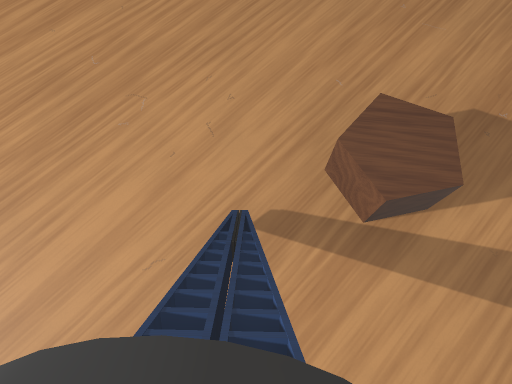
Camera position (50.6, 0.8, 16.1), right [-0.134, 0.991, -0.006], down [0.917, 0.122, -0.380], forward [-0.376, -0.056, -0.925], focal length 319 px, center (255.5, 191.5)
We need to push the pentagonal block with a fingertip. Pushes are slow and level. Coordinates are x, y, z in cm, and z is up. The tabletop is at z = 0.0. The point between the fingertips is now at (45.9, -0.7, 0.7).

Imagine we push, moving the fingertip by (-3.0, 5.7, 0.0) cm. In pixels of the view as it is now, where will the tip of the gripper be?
(355, 178)

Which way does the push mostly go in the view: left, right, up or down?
right

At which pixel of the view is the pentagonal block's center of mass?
(390, 161)

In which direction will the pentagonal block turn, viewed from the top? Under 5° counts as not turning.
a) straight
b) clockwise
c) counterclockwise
a
